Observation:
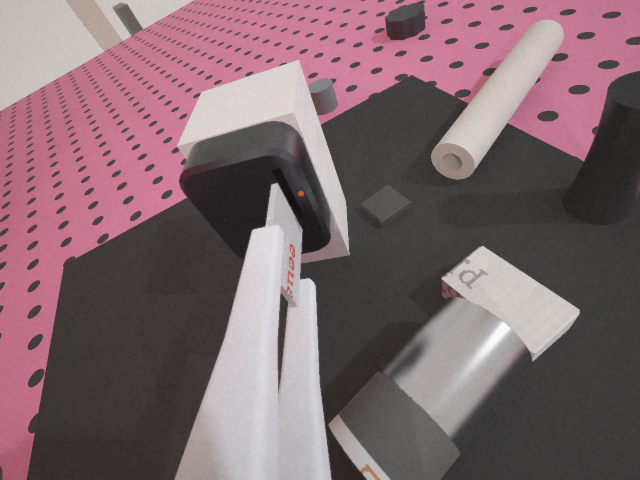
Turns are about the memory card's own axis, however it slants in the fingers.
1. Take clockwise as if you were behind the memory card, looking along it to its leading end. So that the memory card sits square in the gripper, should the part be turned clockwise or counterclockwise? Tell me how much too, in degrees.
0.0°
